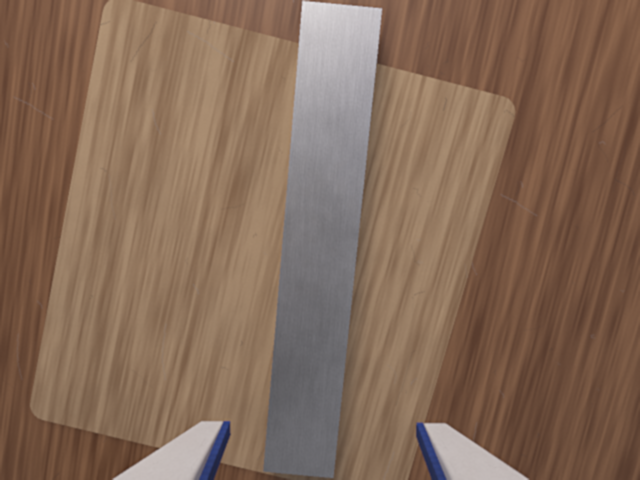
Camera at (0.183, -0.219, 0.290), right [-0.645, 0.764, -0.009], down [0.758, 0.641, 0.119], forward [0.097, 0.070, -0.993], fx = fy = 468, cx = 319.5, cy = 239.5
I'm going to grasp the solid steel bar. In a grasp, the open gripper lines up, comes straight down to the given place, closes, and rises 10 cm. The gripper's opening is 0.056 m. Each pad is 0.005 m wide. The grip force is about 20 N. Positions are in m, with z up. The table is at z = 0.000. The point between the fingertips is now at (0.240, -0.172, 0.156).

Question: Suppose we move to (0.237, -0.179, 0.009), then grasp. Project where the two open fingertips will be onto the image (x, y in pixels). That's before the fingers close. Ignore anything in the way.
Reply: (272, 293) and (364, 293)

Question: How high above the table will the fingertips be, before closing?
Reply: 0.009 m

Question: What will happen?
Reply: It swings in the fingers, since they grip too far from its center of mass.

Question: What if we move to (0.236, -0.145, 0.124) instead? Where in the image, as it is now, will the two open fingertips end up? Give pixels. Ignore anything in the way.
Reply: (309, 422) and (459, 423)

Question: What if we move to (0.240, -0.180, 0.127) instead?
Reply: (229, 373) and (384, 374)

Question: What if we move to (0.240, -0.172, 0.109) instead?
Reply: (253, 367) and (393, 368)
